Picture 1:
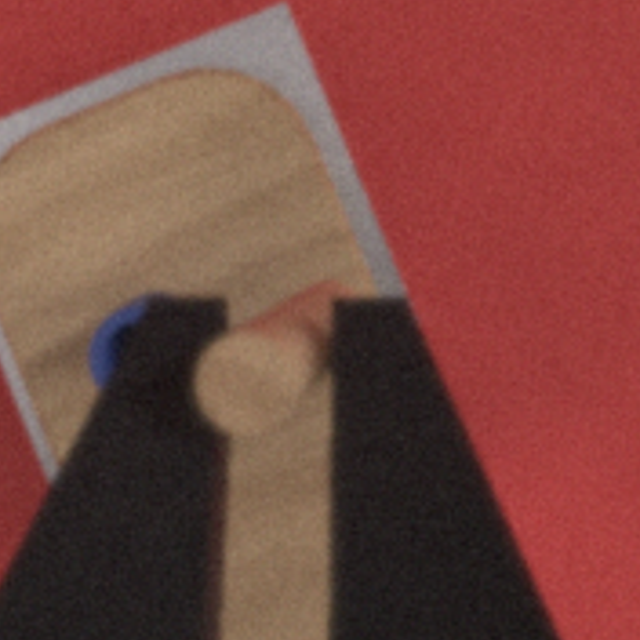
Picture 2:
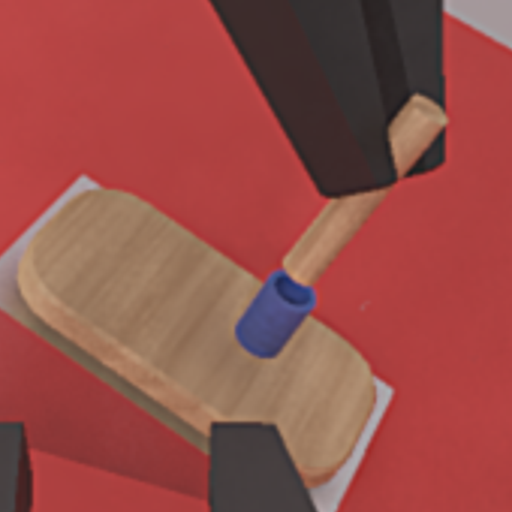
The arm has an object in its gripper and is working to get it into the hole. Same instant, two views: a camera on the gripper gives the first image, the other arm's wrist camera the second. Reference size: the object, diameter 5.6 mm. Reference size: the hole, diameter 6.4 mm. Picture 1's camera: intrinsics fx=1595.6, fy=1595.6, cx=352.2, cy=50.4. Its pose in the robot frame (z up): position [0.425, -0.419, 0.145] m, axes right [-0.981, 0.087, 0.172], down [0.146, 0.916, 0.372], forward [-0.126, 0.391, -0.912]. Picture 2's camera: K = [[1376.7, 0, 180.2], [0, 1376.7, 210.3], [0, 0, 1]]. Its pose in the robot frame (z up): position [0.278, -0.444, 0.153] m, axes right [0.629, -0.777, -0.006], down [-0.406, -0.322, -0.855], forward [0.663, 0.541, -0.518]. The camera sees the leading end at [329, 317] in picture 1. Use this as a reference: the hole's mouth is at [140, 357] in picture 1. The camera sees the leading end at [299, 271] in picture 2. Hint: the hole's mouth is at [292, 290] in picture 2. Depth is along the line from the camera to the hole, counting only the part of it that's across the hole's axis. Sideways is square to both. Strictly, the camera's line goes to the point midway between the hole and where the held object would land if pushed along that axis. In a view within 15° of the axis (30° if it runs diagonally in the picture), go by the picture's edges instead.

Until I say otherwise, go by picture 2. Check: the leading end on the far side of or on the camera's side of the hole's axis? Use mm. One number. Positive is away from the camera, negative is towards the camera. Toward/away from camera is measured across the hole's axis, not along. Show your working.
Leading end at [299, 271], hole at [292, 290]
Gap along the axis ≈ 17.3 mm
Pushed straight in, it lands at [246, 345]
Its miss has a component of 71.6 px towards the camera
Scale that way ≈ 4.13 px/mm
Offset = 71.6 / 4.13 = 17.3 mm
Final answer: -17.3
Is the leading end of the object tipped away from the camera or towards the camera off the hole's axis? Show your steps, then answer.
If it were straight, the object would be seen about 52° from end-on
It's seen about 60° from end-on
Its rear end leans 60 - 52 = 8° away from the camera, so its leading end points towards the camera
Final answer: towards
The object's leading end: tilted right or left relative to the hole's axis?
left
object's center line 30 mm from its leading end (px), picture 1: [249, 379]
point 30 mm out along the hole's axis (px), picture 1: [80, 422]
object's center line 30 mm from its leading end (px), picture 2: [423, 117]
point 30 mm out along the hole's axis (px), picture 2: [385, 160]
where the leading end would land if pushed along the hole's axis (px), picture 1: [332, 293]
